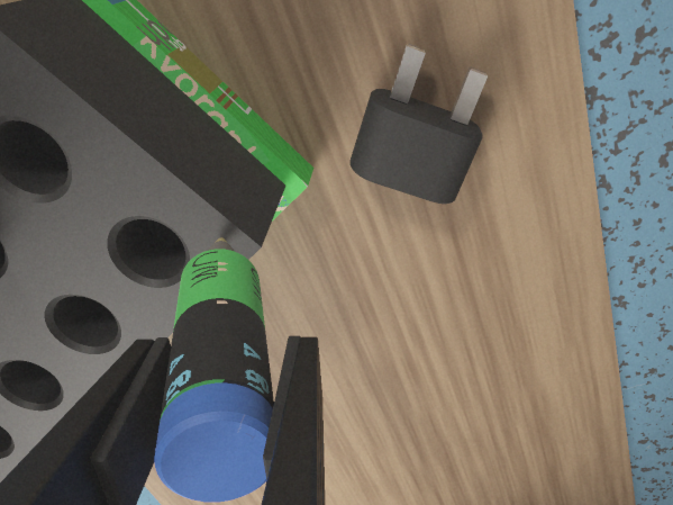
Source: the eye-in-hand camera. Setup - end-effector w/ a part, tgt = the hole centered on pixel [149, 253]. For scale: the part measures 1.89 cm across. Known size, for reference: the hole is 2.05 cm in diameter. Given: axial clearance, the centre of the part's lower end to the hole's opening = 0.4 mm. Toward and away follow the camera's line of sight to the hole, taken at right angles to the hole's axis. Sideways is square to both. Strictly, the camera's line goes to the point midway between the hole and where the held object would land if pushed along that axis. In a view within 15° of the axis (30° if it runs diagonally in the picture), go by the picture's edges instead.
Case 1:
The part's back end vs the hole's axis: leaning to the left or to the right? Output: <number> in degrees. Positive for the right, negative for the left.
9

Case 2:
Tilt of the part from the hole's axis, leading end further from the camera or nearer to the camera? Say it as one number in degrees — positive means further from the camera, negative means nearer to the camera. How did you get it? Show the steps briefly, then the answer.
Leading end at (221, 240)
50 mm back along its center line: (220, 328)
If it were straight, that would be at (164, 347)
The difference has a component of 38.1 px nearer to the camera
At about 3.55 px/mm, that's 38.1 / 3.55 = 10.7 mm
Its back end leans asin(10.7 / 50) = 12° that way, so its leading end points further from the camera
Final answer: 12

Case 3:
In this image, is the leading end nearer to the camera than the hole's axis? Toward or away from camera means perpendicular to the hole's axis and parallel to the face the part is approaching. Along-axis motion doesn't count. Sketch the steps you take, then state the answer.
Leading end at (221, 240), hole at (149, 253)
Gap along the axis ≈ 0.4 mm
Pushed straight in, it lands at (221, 239)
Its miss has a component of 48.9 px nearer to the camera
Scale that way ≈ 2.83 px/mm
Offset = 48.9 / 2.83 = 17.3 mm
Final answer: Yes
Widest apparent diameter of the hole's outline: 74 px
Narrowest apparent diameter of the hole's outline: 56 px
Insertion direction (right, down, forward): [0.02, -0.58, 0.82]
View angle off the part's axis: 22°
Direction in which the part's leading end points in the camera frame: [-0.23, -0.49, 0.84]
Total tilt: 15°
